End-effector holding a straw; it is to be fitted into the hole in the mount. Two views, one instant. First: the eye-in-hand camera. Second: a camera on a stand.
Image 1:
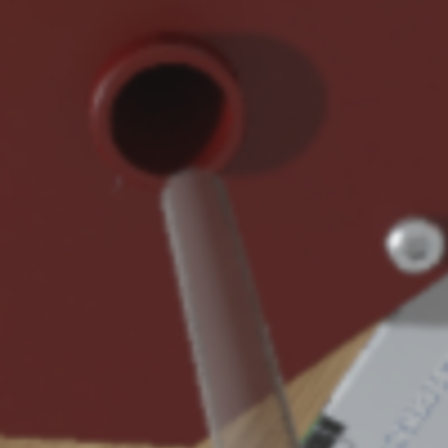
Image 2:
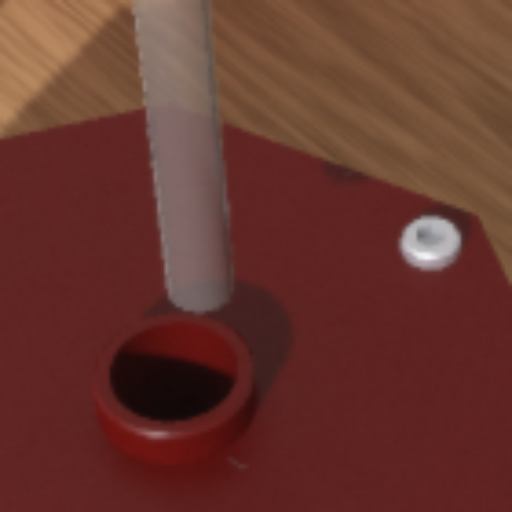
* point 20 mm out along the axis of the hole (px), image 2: [157, 243]
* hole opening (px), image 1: [170, 120]

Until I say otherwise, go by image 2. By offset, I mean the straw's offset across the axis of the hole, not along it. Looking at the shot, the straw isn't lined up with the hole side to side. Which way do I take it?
Left

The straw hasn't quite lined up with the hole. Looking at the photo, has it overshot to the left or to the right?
It has overshot to the right.
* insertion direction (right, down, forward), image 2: [0.05, 0.72, 0.69]
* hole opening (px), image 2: [173, 371]
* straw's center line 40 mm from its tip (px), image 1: [243, 390]
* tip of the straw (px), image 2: [201, 286]
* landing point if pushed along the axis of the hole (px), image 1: [183, 150]
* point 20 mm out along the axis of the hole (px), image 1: [188, 193]
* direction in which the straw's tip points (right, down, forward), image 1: [-0.19, -0.48, 0.86]
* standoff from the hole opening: 13.3 mm
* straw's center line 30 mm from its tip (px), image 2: [178, 71]
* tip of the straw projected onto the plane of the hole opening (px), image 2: [209, 370]
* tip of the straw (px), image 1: [195, 198]
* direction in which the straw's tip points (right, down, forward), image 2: [0.05, 0.72, 0.69]

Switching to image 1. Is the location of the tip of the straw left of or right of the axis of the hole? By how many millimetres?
right, 0.5 mm
